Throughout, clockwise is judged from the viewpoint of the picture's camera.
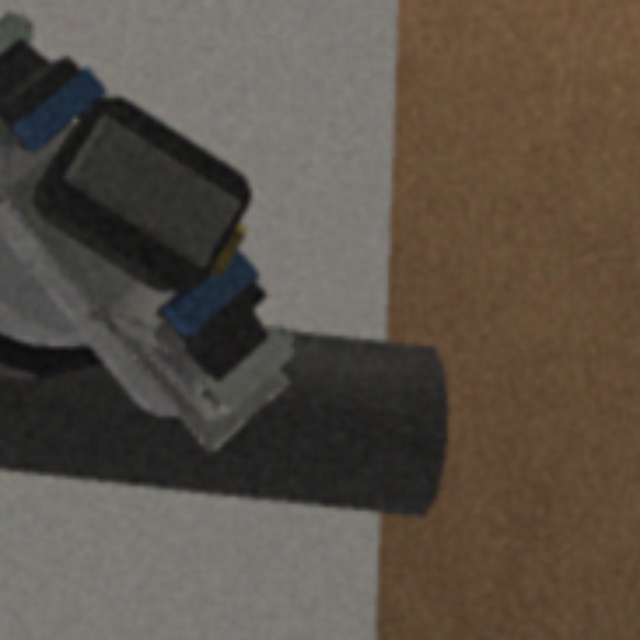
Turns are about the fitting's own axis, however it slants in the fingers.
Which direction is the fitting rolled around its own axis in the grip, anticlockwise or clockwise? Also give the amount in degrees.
anticlockwise, 18°
